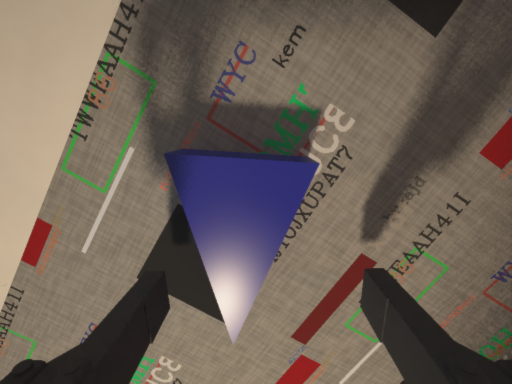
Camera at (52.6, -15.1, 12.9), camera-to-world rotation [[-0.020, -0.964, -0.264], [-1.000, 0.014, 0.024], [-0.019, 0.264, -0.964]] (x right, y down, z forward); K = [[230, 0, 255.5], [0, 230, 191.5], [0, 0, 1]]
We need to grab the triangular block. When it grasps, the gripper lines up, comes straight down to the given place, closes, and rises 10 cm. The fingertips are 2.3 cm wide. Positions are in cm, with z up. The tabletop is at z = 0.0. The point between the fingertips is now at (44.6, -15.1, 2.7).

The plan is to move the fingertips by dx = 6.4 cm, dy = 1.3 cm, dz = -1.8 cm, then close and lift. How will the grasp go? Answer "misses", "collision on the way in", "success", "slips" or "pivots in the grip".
success

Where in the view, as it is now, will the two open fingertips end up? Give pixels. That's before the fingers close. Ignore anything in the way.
(142, 164) and (334, 159)

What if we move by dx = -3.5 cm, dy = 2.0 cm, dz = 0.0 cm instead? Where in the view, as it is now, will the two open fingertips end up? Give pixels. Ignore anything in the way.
(140, 341) and (319, 341)

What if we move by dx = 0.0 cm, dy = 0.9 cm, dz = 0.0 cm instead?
(150, 289) and (344, 288)
